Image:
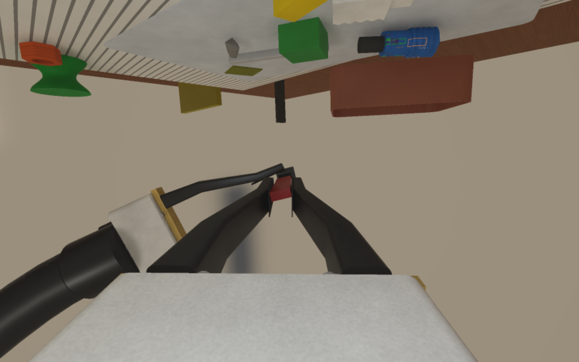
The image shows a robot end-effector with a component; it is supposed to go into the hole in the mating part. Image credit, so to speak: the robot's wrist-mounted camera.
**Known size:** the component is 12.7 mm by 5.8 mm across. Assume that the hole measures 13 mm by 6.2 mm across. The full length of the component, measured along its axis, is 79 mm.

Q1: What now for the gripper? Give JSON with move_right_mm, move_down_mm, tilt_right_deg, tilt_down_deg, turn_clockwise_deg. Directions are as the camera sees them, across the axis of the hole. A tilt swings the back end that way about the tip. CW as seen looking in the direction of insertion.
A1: {"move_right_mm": -0.2, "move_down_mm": 0.0, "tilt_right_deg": 0, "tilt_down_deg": 0, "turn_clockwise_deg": 0}
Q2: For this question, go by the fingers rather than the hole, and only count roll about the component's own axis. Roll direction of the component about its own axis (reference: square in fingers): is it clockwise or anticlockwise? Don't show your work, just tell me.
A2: anticlockwise
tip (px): (284, 180)
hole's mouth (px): (285, 176)
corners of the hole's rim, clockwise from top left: (278, 175), (290, 172), (292, 178), (279, 181)
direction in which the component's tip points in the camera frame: [0.02, -0.12, 0.99]
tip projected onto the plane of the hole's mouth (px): (285, 176)
